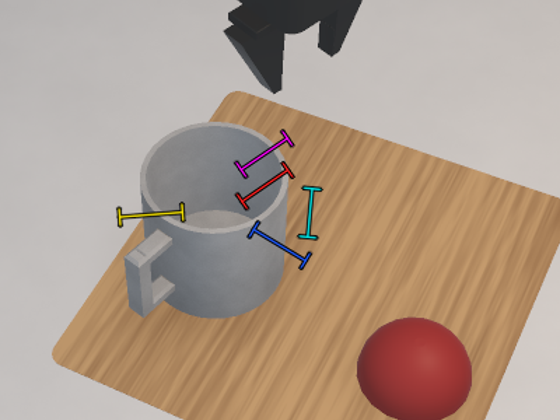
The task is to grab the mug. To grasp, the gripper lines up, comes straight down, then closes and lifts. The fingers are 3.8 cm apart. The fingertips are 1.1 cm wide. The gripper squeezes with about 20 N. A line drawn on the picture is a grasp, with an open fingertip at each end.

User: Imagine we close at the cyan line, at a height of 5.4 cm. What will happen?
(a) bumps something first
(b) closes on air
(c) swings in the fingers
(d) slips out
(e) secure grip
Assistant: b
